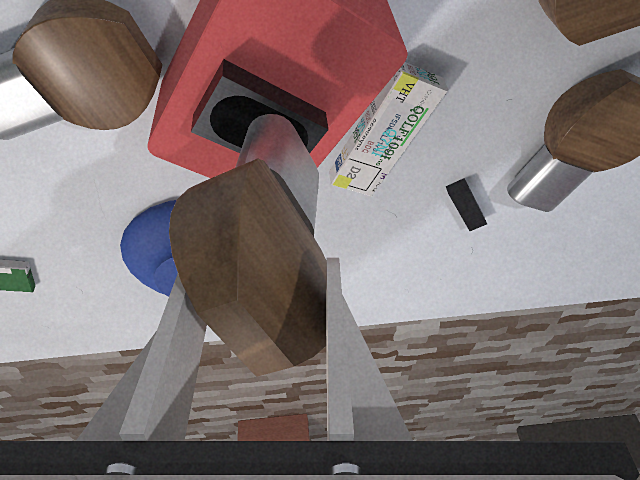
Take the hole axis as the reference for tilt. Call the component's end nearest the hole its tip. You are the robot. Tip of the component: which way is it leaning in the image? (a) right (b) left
a

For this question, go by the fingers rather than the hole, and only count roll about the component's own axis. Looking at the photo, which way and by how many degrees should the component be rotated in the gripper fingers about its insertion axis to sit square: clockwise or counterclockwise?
clockwise, 26°

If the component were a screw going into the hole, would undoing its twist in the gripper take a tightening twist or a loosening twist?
It would take a tightening twist of 26 degrees.

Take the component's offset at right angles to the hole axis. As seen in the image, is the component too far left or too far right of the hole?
Too far right

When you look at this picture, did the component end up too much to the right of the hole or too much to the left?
right

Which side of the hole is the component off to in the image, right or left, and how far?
Right, 8 mm

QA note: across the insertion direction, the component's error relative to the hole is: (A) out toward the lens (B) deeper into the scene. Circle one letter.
A

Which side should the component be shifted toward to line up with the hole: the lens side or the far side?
the far side

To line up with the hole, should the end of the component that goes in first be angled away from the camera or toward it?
toward

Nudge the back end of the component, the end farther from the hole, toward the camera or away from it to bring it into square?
Away from it

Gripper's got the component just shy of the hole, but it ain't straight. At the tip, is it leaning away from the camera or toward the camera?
Away

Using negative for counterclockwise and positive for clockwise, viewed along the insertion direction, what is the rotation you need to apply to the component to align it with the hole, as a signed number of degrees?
-30°

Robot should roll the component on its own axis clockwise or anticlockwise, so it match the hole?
anticlockwise

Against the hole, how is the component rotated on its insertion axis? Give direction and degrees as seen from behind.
Clockwise 30°
